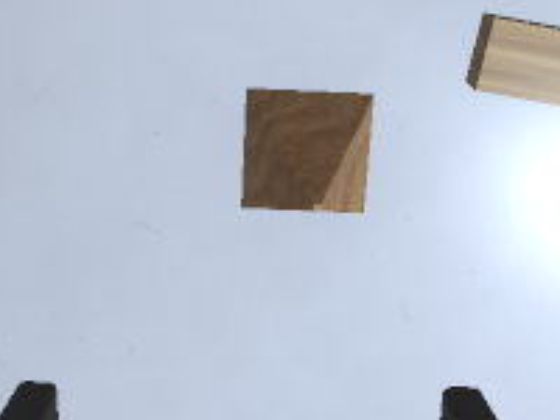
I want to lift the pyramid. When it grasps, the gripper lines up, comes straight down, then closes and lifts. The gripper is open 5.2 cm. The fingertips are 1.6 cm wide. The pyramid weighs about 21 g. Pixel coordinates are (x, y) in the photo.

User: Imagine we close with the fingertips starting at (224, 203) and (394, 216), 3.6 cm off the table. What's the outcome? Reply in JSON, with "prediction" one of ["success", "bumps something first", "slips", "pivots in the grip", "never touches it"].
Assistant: {"prediction": "success"}
